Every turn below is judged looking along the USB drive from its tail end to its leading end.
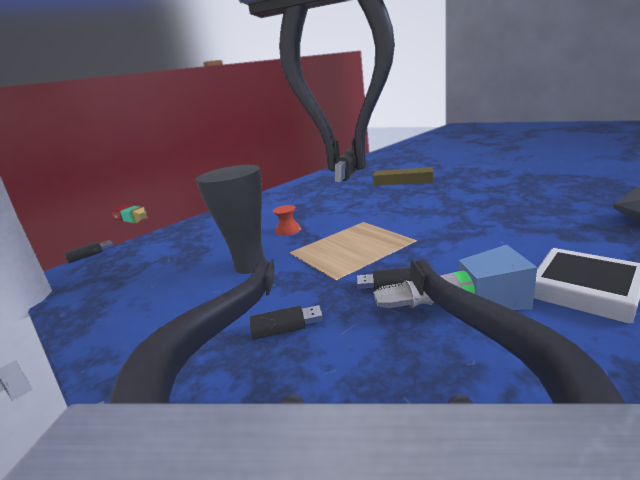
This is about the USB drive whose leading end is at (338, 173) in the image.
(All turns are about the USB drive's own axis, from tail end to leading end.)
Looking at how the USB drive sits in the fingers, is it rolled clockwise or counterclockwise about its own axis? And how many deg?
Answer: 8 degrees counterclockwise
